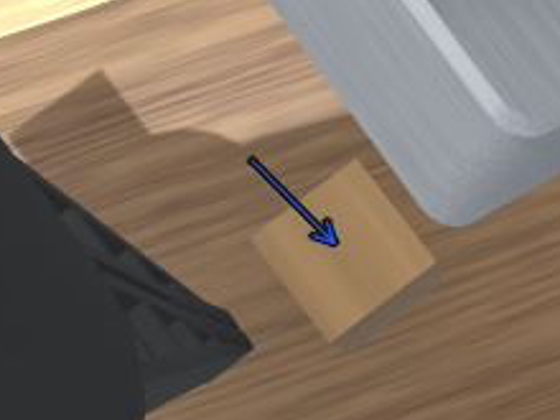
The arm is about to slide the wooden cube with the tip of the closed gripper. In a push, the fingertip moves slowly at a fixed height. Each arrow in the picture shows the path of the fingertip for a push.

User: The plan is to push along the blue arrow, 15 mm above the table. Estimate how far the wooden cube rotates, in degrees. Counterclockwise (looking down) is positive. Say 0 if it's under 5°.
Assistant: 0
